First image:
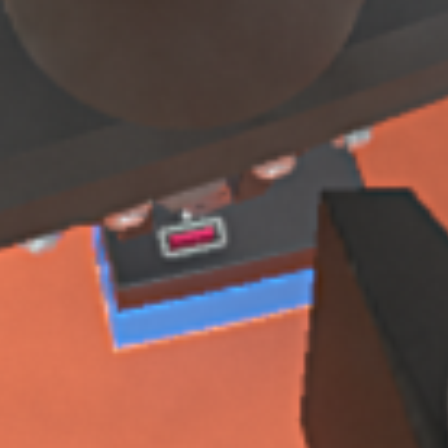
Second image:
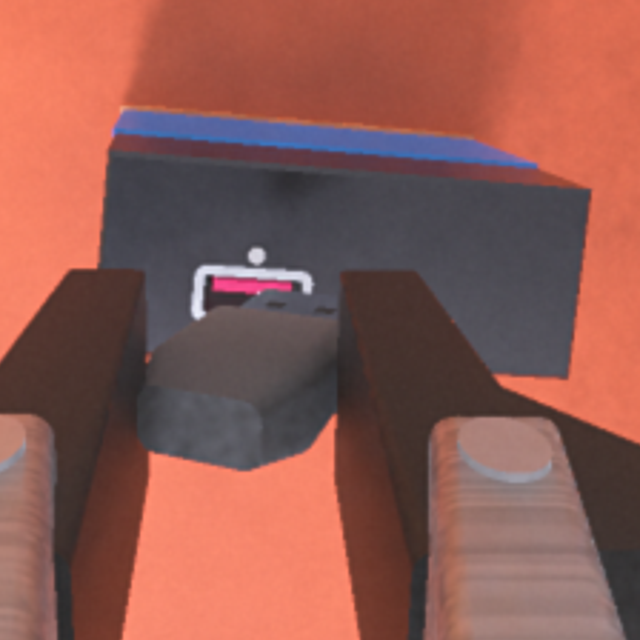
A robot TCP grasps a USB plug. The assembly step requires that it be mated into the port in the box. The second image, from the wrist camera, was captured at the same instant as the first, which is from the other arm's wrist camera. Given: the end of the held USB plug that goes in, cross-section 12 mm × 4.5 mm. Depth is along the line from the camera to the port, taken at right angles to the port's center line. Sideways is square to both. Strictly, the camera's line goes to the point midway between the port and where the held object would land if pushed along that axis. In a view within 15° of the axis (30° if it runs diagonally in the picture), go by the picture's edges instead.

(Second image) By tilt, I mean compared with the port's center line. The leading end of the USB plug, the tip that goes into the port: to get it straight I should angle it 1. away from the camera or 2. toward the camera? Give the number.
2
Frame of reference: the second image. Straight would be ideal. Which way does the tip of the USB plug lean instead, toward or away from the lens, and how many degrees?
Away from the lens, 13°
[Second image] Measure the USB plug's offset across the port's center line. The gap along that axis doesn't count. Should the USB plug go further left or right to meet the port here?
left
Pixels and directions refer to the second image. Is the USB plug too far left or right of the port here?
right
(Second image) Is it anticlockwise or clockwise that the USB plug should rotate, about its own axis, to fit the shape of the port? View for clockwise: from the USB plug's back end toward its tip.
clockwise
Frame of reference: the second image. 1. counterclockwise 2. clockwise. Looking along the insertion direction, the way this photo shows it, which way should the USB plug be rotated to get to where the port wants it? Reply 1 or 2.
2
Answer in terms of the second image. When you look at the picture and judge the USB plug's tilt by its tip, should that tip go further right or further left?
The tip should go further left.
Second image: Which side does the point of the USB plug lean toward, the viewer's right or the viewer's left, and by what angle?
The viewer's right, 24°
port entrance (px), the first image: (192, 237)
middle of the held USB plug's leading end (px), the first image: (218, 198)
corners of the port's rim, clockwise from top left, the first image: (163, 233), (216, 222), (222, 241), (168, 252)
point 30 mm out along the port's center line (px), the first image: (201, 180)
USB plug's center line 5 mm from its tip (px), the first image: (209, 192)
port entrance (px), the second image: (252, 296)
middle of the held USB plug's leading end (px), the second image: (316, 313)
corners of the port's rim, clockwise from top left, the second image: (204, 274), (303, 280), (299, 318), (201, 312)
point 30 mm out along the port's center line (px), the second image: (286, 406)
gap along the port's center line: 12.9 mm
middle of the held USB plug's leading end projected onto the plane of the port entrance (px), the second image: (298, 278)
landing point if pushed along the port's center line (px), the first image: (213, 221)
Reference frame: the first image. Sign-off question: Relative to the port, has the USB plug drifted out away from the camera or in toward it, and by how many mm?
Out away from the camera, 4.6 mm
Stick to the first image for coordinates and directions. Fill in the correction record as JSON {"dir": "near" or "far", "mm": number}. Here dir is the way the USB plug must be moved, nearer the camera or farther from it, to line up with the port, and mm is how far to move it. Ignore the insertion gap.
{"dir": "near", "mm": 4.6}
